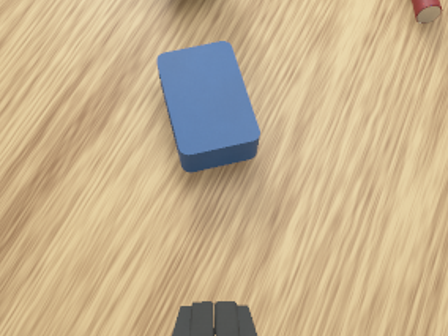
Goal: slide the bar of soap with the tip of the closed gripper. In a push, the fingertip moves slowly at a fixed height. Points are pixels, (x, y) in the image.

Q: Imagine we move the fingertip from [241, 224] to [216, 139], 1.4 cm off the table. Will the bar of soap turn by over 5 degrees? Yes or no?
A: No

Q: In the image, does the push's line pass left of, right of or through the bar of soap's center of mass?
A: Through it

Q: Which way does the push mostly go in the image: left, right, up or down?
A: up
